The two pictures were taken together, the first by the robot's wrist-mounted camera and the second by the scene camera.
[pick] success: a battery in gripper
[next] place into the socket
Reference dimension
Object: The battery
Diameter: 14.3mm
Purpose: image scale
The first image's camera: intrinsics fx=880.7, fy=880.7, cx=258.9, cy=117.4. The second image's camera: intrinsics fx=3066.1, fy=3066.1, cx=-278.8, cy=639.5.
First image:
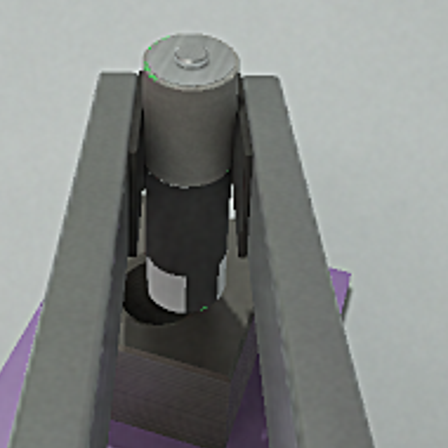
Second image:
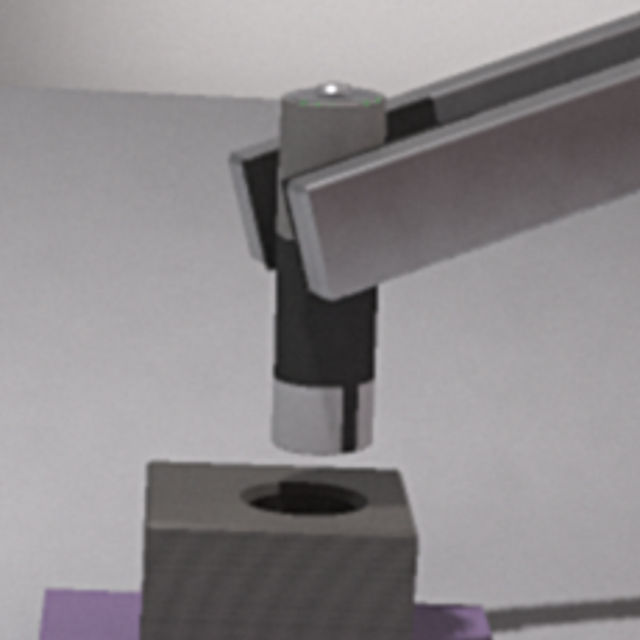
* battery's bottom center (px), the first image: (185, 282)
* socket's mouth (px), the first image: (159, 286)
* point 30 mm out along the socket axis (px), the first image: (160, 174)
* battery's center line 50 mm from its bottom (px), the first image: (191, 59)
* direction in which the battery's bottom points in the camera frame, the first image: [-0.07, 0.77, 0.63]
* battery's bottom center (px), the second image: (321, 443)
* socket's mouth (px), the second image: (303, 498)
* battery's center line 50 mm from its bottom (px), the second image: (333, 94)
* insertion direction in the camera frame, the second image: [0.00, 0.95, 0.32]
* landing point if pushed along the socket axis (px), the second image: (318, 488)
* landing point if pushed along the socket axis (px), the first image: (184, 304)
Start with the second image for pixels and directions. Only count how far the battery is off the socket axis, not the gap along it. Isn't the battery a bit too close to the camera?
No
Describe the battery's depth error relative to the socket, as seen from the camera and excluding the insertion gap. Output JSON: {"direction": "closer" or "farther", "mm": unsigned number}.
{"direction": "farther", "mm": 6}
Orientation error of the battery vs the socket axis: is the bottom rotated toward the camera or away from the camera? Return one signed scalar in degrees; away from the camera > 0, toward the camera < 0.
1
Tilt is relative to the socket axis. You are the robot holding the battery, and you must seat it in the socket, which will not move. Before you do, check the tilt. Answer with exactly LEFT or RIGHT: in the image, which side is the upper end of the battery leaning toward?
LEFT
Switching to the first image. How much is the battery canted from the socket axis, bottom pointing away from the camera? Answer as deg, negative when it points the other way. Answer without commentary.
-2
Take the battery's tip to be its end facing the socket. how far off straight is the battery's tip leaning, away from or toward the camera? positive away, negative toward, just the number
-2°
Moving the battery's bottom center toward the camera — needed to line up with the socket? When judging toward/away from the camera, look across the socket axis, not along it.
no
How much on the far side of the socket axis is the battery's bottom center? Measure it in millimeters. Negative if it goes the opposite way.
-4
